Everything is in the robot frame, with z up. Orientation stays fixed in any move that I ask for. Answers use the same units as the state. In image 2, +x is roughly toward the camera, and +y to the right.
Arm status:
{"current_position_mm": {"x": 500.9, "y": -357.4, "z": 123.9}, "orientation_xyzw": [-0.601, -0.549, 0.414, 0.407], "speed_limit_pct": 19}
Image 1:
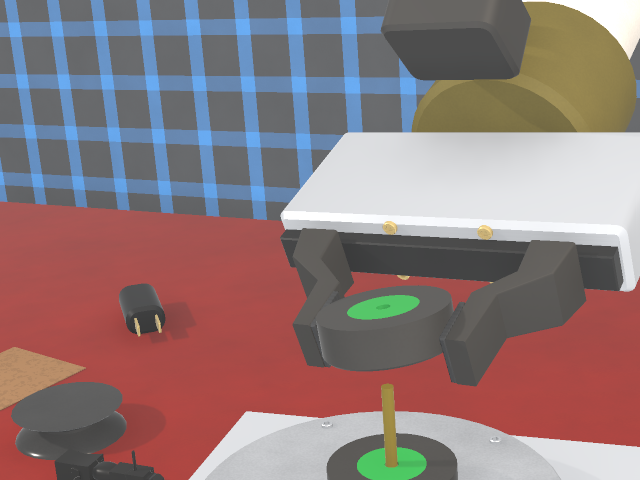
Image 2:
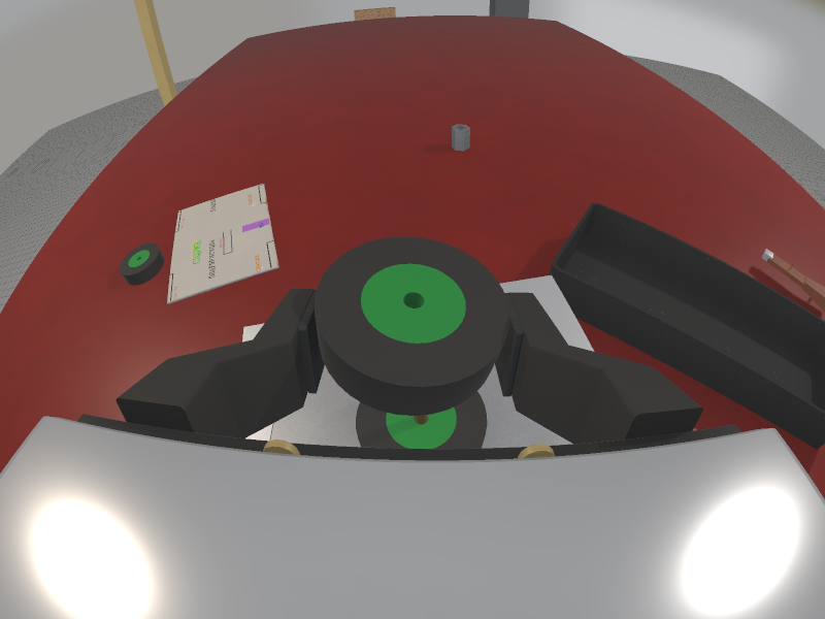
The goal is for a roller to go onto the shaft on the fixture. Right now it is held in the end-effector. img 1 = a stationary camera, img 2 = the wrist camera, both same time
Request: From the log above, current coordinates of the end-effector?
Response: {"x": 500.9, "y": -357.4, "z": 123.9}
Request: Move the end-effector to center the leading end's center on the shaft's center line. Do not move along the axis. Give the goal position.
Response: {"x": 501.8, "y": -355.3, "z": 123.9}
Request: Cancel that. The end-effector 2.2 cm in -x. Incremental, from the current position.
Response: {"x": -22.0, "y": 0.0, "z": 0.0}
